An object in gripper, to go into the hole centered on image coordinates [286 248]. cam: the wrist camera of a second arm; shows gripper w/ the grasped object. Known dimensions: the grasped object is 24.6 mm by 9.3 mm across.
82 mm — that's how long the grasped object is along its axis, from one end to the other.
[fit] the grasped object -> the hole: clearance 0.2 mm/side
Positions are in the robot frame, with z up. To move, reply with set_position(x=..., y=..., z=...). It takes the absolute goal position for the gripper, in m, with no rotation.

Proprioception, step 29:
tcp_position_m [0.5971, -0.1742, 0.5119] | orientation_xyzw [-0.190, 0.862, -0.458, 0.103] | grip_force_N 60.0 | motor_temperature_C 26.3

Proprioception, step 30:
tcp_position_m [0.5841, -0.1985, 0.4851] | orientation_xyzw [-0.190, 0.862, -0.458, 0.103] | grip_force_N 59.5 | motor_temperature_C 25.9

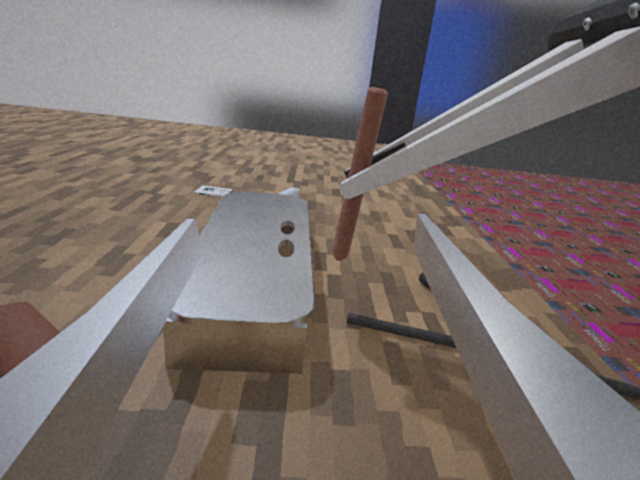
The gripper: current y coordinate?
-0.1985 m
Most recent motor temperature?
25.9 C
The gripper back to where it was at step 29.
set_position(x=0.5971, y=-0.1742, z=0.5119)
